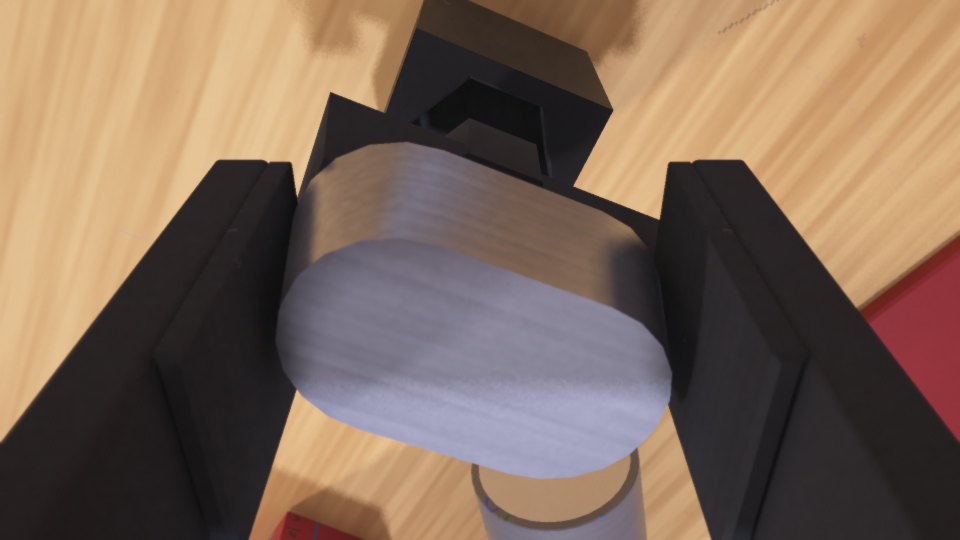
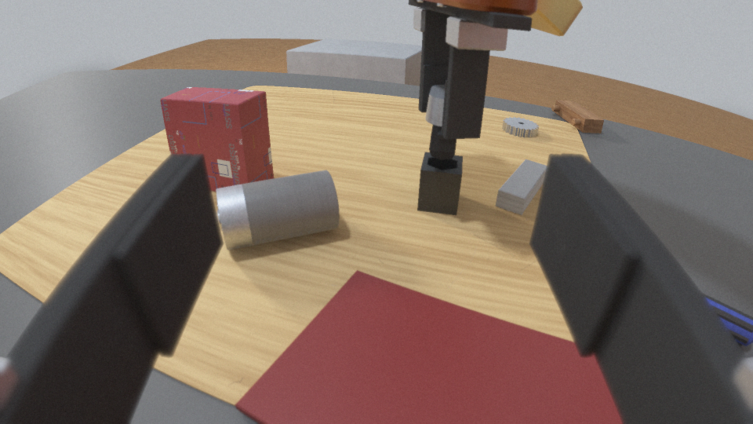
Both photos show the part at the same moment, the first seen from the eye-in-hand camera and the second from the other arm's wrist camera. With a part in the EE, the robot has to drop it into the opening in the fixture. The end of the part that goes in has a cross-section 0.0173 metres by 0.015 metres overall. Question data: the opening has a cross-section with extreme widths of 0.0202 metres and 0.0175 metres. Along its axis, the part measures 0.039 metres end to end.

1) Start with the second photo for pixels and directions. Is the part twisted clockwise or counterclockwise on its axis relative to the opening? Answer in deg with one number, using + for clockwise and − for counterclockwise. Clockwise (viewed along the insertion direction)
0
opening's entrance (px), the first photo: (480, 153)
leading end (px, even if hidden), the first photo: (478, 173)
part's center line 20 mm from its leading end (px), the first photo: (478, 252)
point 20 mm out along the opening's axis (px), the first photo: (480, 225)
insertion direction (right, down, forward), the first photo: [0.00, -0.53, 0.85]
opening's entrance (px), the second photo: (442, 162)
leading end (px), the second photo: (442, 155)
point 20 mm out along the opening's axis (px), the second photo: (445, 131)
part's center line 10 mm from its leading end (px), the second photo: (443, 139)
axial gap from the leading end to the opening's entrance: 0.5 cm
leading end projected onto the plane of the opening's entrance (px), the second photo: (441, 162)
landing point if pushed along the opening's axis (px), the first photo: (479, 158)
